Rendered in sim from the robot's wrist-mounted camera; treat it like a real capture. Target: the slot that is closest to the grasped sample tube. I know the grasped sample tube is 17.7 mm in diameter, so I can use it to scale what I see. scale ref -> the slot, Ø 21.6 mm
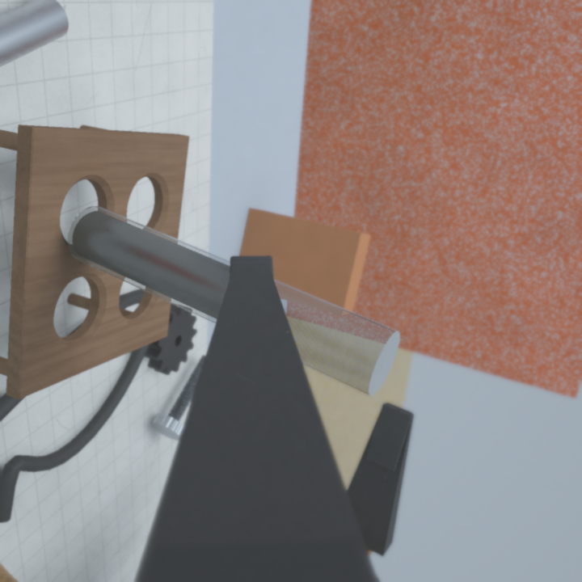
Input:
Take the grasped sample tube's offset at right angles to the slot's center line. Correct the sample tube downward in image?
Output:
No

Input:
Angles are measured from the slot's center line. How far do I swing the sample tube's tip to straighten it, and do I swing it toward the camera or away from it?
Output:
2°, toward the camera

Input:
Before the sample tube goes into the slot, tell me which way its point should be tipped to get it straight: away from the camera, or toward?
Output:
Toward

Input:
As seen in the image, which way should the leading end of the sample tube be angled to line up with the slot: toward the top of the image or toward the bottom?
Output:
bottom

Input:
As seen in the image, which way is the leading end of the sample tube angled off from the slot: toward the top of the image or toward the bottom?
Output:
top

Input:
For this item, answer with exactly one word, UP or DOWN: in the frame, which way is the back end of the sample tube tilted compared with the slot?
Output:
DOWN

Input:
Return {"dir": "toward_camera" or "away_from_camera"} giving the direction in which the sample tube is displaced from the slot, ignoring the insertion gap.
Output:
{"dir": "toward_camera"}

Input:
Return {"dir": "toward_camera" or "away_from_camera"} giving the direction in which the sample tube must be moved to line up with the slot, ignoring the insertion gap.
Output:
{"dir": "away_from_camera"}
